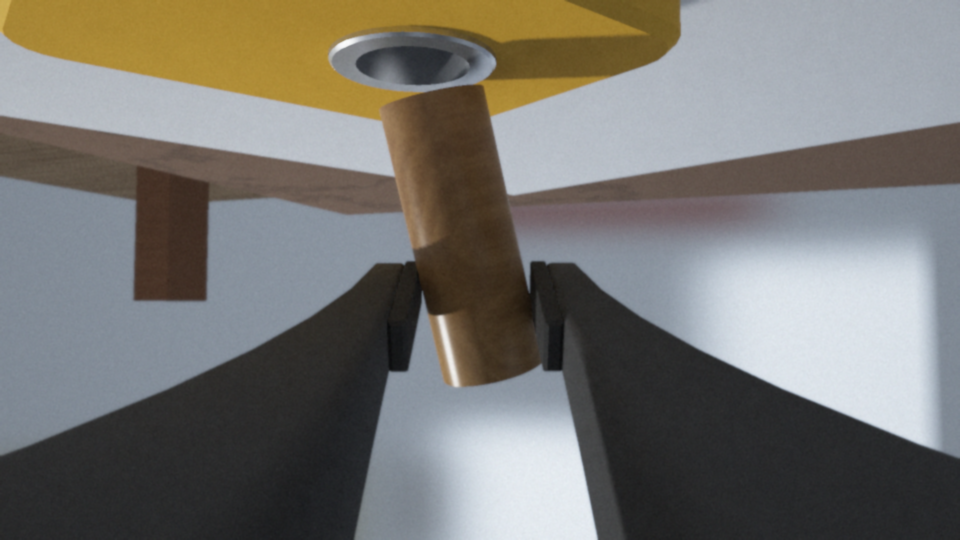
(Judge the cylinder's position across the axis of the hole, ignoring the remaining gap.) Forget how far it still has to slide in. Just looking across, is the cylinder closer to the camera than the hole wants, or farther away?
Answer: farther away

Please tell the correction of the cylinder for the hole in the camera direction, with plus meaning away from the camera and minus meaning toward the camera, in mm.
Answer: -3 mm

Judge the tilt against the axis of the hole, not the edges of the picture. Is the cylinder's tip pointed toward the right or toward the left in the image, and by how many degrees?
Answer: Toward the left, 14°

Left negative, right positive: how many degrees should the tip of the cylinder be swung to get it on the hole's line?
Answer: 14°

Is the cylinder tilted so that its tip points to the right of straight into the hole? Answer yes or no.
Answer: no

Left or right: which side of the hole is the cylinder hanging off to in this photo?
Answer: right

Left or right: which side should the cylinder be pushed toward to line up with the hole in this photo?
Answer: left

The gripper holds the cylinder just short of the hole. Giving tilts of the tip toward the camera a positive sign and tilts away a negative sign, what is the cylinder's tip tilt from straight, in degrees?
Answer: +9°

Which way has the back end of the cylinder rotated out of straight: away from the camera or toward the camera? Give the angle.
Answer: Away from the camera, 9°

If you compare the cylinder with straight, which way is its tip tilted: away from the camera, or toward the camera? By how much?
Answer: Toward the camera, 9 degrees
